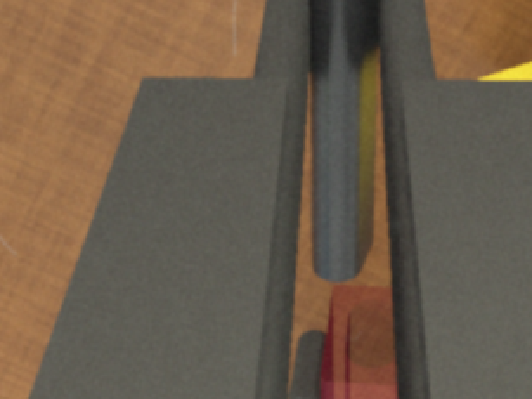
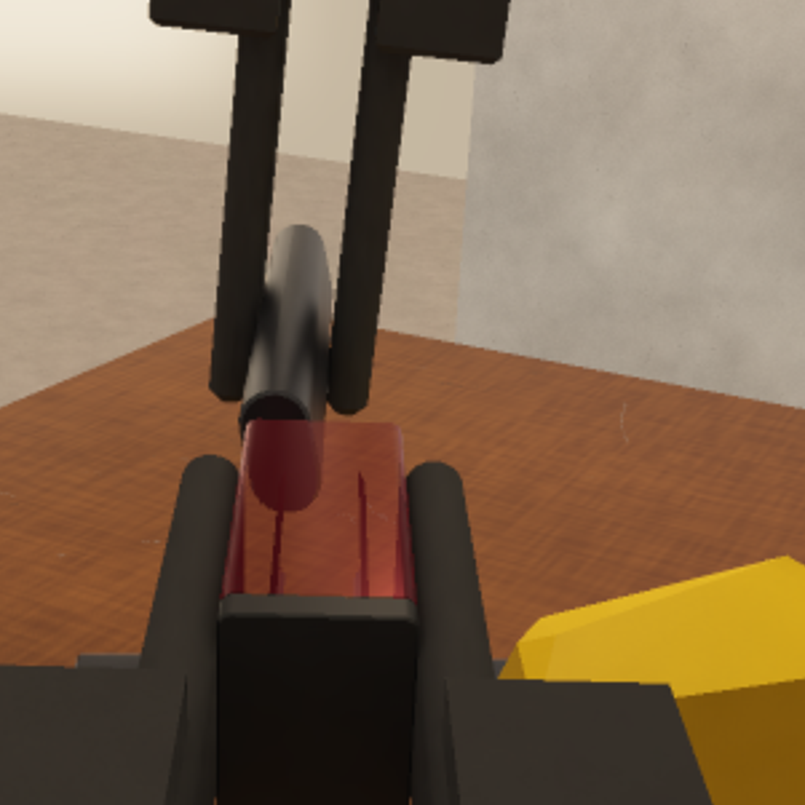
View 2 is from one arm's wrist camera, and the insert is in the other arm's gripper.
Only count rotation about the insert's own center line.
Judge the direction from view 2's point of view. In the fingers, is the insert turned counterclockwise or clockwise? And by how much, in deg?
16° counterclockwise

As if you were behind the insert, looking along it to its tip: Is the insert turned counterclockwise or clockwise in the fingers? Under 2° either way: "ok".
clockwise

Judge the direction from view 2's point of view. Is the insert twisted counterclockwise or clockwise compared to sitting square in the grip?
counterclockwise

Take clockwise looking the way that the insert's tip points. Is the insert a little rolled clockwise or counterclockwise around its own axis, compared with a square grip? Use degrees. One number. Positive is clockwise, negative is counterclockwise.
16
